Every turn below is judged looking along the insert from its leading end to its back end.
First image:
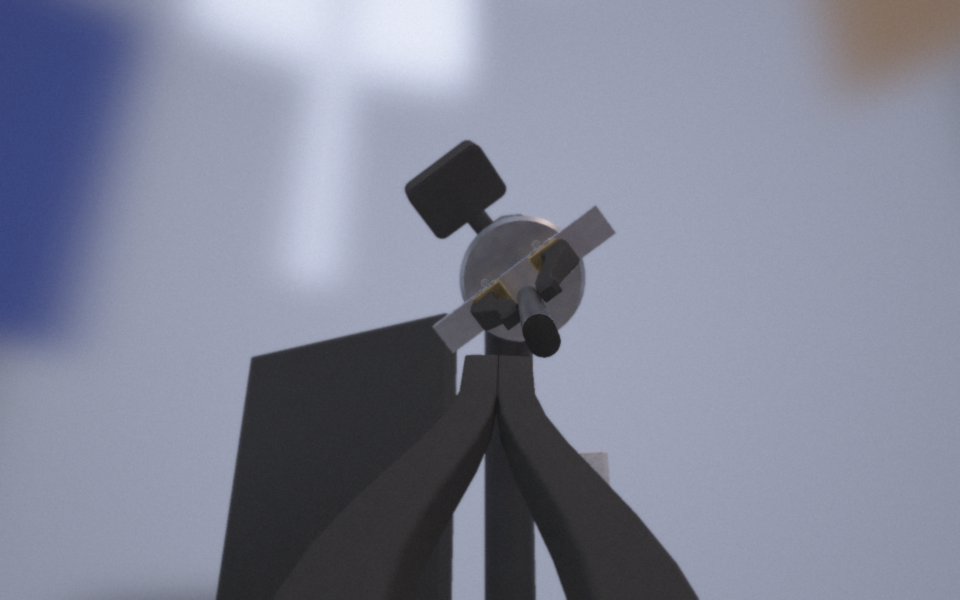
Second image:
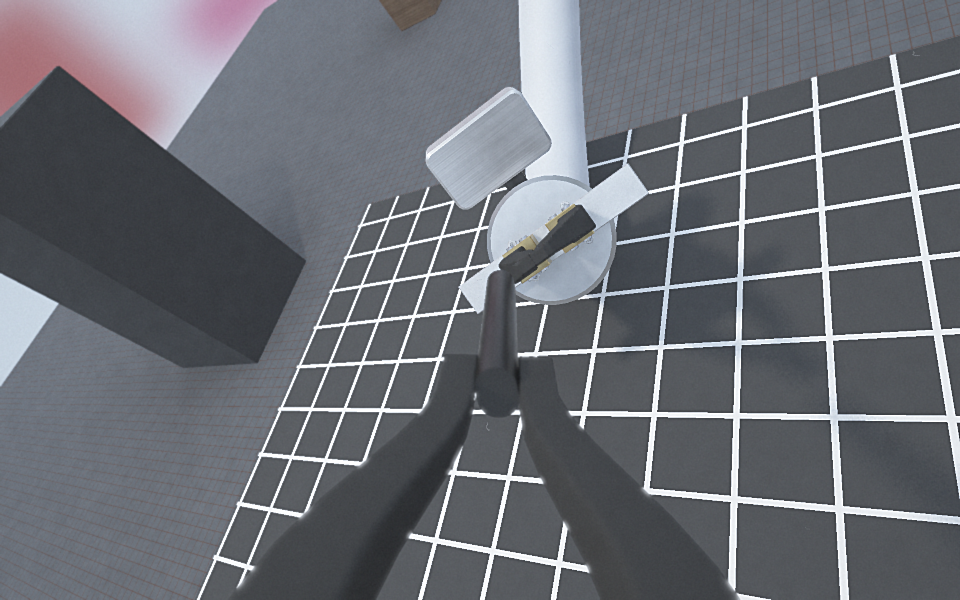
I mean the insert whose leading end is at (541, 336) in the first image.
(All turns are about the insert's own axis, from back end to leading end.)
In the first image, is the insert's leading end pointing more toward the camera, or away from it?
Toward
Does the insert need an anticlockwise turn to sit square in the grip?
Yes
